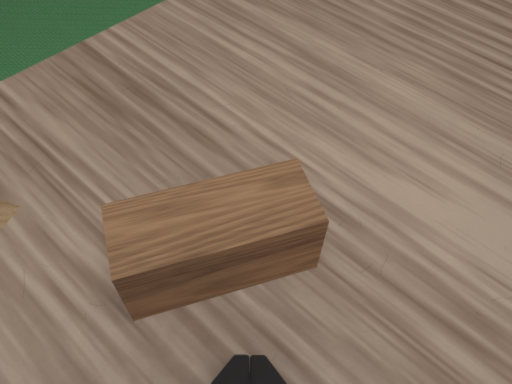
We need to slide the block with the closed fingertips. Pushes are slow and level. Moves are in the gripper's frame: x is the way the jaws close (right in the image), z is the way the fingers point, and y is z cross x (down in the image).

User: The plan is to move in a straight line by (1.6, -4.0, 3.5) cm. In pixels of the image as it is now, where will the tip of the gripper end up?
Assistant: (286, 243)

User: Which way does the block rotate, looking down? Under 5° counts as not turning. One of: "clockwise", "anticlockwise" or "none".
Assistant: anticlockwise
